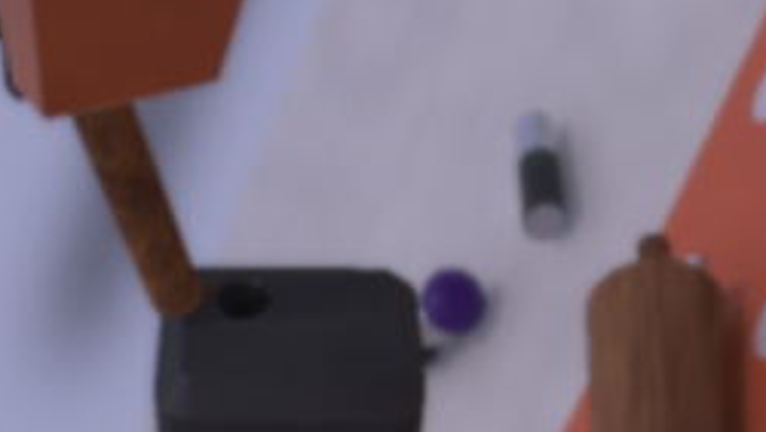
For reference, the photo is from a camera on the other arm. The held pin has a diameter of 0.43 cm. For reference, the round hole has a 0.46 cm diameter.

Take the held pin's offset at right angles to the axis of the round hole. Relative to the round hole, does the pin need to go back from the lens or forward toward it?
Back from the lens, 1.2 mm.

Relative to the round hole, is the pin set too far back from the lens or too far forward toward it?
Too far forward toward the lens, 1.2 mm.

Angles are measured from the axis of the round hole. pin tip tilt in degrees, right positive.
11

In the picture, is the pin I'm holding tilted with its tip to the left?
No

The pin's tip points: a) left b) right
b

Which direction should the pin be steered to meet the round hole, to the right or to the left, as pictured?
It should be steered to the right.

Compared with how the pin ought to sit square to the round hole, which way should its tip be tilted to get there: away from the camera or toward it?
Toward it

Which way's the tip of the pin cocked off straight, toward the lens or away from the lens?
Away
